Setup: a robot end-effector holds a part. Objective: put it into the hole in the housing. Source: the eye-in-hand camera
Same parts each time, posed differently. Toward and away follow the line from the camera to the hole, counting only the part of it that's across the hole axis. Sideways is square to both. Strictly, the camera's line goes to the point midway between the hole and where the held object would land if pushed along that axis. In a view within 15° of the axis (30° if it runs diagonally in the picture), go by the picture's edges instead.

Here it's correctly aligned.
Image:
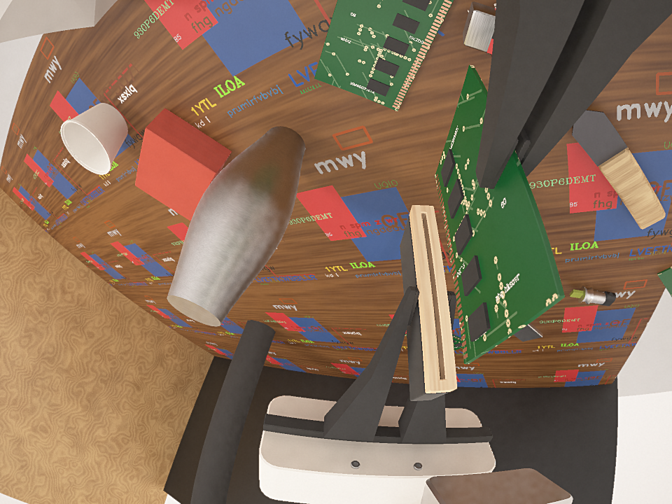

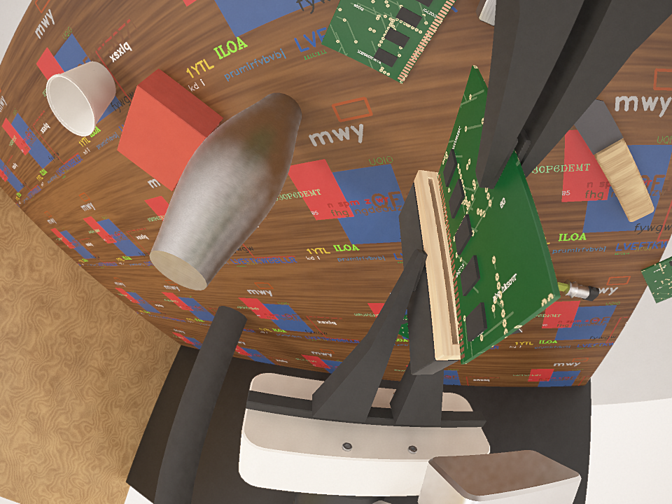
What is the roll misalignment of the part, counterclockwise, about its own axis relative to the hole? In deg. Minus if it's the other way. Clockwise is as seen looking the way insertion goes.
-2

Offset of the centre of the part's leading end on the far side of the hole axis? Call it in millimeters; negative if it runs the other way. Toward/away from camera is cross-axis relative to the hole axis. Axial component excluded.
-10
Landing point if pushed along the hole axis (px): x=439, y=273
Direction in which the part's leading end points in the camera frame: [-0.02, 0.51, 0.86]

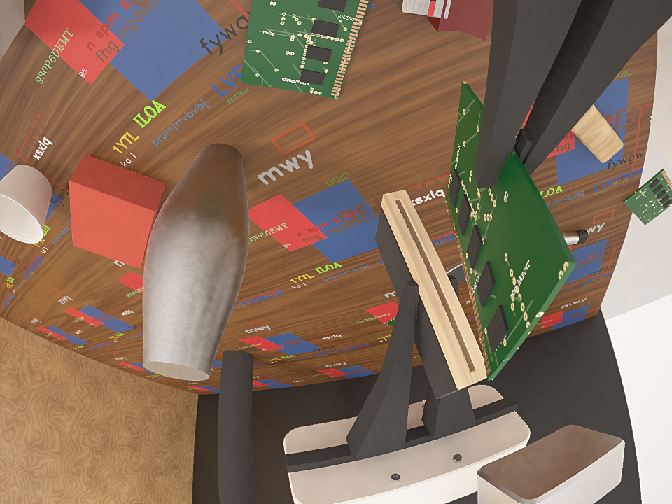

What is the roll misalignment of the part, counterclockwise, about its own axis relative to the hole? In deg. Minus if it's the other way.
-17

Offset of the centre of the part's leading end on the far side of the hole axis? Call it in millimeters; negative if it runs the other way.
0

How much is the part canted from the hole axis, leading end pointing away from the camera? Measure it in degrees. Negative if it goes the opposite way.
-6

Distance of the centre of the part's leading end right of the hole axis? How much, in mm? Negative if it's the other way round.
10
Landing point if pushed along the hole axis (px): x=455, y=291
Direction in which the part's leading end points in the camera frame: [0.07, 0.67, 0.74]

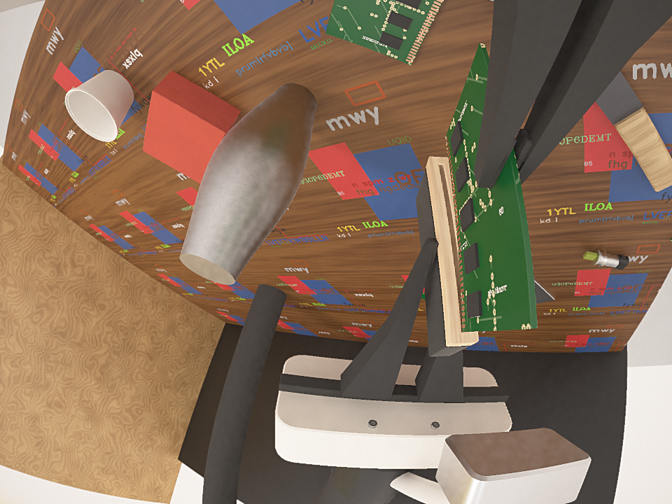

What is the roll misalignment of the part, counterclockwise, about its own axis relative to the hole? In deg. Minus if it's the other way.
0

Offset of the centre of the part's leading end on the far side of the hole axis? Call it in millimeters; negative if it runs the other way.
-3

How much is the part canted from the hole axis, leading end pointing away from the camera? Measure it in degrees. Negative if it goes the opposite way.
11

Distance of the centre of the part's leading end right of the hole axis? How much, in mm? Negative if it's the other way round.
-1
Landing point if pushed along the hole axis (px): x=448, y=243
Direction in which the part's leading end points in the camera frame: [0.06, 0.24, 0.97]

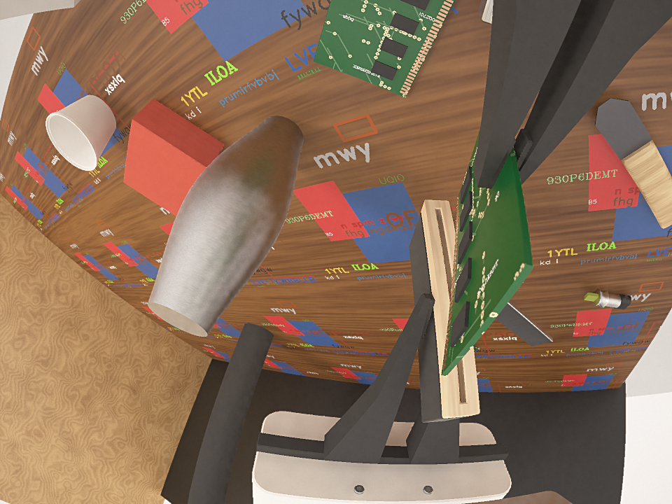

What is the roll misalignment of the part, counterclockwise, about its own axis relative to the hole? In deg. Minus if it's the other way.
-15

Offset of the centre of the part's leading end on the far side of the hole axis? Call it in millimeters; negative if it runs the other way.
4

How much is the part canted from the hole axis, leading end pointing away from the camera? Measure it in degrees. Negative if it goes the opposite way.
-7

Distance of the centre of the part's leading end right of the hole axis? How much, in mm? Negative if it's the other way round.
-4
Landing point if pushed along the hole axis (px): x=448, y=281
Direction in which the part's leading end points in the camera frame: [-0.03, 0.63, 0.78]

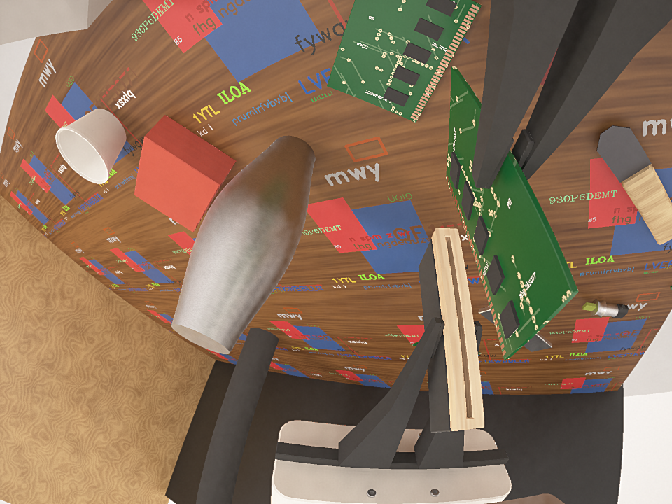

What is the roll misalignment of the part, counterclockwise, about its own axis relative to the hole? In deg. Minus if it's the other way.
7

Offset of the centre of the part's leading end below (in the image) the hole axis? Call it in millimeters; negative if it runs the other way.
-15

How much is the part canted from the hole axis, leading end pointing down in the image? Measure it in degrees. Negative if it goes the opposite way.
1
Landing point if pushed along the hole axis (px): x=457, y=283
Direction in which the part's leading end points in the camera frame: [0.18, 0.51, 0.84]

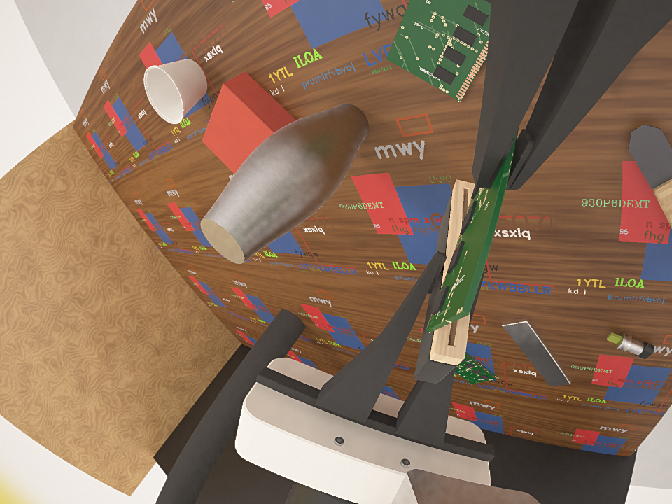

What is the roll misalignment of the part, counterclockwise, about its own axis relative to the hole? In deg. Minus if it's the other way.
-9

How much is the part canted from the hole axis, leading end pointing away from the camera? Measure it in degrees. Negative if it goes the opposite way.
18

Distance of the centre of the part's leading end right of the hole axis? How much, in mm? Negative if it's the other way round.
-3
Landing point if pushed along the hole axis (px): x=453, y=252
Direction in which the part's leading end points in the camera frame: [0.10, 0.30, 0.95]

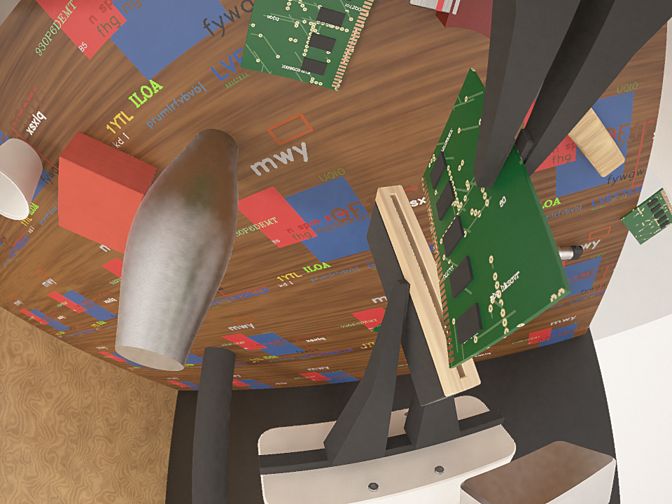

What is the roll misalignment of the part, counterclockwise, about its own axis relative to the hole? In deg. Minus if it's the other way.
-14

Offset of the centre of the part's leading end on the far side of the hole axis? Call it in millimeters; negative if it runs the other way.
3

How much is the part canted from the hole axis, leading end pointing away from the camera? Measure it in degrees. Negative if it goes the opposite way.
-3

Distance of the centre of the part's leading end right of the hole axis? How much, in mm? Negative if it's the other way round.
1
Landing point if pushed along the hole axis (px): x=431, y=270
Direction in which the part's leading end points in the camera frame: [-0.14, 0.54, 0.83]
